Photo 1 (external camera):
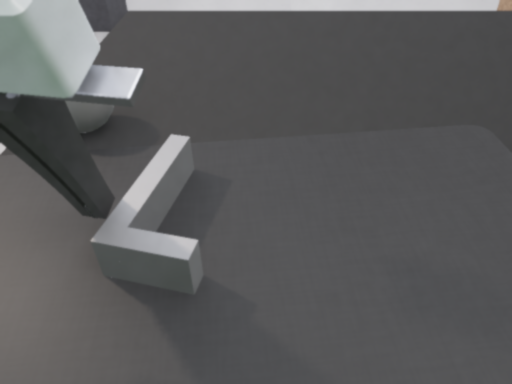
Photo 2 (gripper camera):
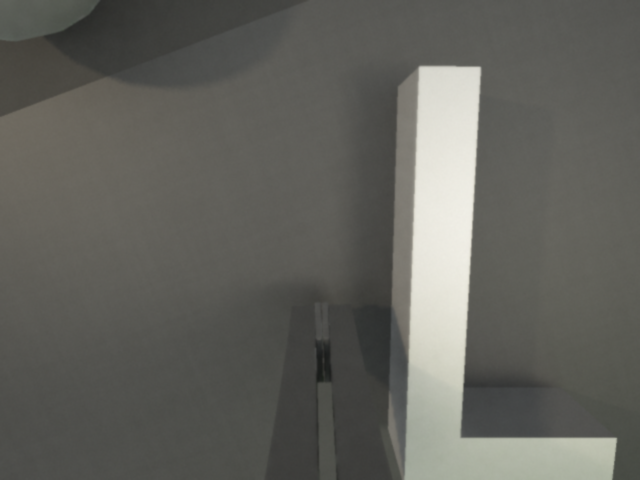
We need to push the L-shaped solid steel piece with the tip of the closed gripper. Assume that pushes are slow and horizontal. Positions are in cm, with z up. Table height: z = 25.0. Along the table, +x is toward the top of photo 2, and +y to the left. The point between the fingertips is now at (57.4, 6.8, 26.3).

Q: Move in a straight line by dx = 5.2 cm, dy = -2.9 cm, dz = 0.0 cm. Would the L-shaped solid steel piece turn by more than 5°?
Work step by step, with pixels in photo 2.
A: The push goes from (322, 323) to (425, 147).
In photo 2, it goes mostly up.
The center of mass is at (451, 323).
The push's line passes left of the center of mass.
Pushing up, left of the center of mass, turns it clockwise.
Answer: Yes.
